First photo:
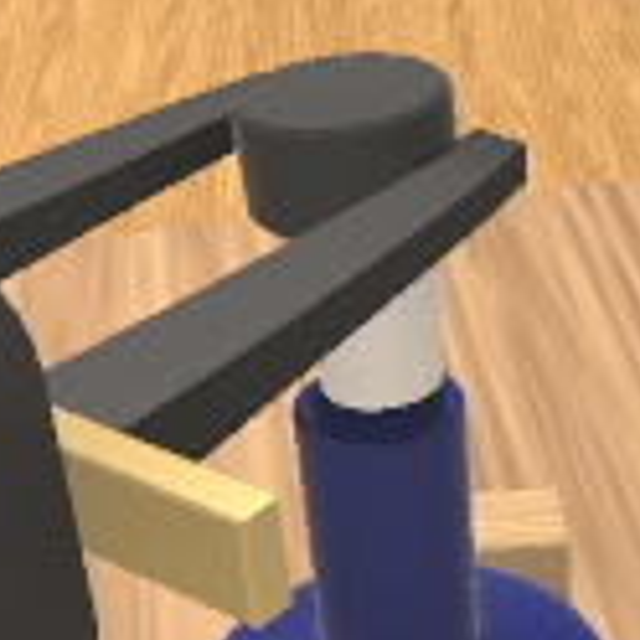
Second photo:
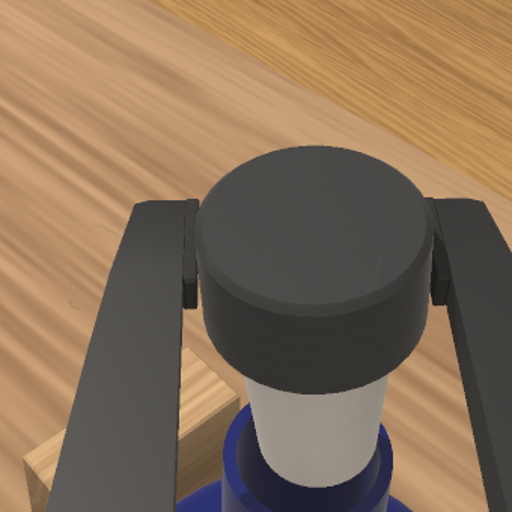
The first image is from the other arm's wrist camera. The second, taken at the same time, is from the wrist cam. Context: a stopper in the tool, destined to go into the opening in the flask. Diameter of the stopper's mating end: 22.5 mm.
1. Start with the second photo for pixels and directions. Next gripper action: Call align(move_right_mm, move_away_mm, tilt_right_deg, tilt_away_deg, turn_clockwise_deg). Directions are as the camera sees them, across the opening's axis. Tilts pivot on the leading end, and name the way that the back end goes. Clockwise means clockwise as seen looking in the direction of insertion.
align(-1.2, -0.3, 4, 1, 0)

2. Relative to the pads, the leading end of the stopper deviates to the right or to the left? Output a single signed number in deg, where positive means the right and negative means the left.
+4
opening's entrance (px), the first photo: (378, 404)
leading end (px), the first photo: (383, 379)
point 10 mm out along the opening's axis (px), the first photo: (373, 348)
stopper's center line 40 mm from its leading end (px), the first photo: (346, 132)
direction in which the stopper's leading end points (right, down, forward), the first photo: [0.07, 0.83, 0.56]
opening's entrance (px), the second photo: (308, 453)
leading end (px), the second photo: (317, 433)
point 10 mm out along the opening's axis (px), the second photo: (311, 414)
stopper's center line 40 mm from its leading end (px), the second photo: (314, 253)
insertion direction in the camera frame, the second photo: [-0.05, 0.81, 0.58]
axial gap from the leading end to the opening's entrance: 5 mm
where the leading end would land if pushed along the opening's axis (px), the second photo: (316, 452)
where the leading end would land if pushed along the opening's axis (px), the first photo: (385, 406)

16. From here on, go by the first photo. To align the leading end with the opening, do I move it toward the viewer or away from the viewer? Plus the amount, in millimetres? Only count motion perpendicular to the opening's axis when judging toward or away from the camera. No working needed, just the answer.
away, 1 mm
